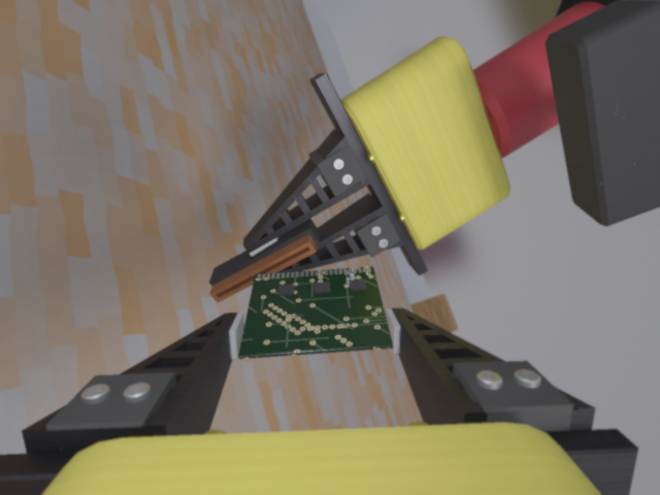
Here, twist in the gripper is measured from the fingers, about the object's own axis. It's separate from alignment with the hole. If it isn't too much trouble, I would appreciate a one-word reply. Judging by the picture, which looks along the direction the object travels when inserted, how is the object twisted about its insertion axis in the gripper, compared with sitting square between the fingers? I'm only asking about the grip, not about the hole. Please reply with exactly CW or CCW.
CCW
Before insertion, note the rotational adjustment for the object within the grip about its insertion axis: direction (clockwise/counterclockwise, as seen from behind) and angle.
Clockwise, 3°
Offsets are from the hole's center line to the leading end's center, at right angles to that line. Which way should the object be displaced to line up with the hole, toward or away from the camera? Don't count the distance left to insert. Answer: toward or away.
away
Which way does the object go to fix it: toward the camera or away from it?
Away from the camera, 11.1 mm.
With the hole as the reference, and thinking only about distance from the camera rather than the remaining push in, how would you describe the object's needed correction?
Further from the camera
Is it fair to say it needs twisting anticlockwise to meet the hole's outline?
Yes
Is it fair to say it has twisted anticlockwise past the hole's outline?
No
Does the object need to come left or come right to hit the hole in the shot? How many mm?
Left, 22.9 mm
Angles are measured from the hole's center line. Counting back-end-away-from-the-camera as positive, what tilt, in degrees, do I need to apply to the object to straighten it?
-2 degrees
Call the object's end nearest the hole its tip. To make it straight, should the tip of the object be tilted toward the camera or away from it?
The tip should be tilted 2° away from the camera.
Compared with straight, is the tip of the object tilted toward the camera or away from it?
The tip is tilted 2° toward the camera.
